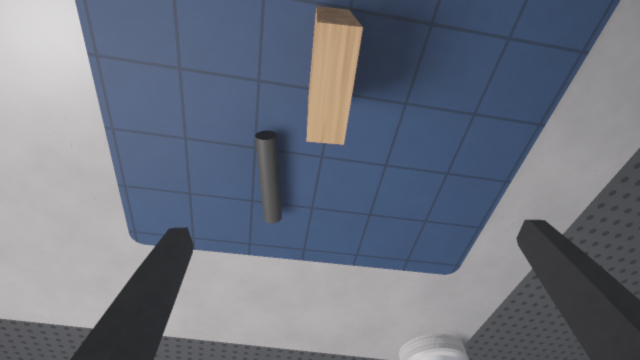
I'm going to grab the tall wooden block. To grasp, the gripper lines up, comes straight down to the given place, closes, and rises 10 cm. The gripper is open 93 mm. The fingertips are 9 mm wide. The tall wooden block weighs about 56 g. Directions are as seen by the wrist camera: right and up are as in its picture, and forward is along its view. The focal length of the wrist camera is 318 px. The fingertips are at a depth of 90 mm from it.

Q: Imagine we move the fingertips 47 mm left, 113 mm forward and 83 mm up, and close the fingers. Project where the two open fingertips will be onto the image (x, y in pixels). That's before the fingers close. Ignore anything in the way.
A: [188, 74] and [335, 71]

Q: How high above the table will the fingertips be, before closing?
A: 27 mm

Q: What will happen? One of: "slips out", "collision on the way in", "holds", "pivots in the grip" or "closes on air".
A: collision on the way in
